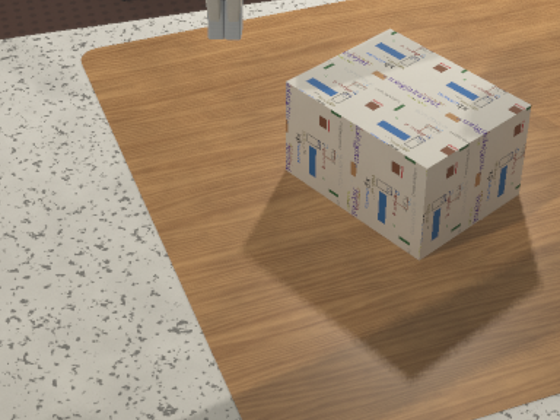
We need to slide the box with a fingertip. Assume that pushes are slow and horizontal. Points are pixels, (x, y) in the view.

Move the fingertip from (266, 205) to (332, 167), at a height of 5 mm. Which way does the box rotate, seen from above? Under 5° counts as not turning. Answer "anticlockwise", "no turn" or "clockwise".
clockwise
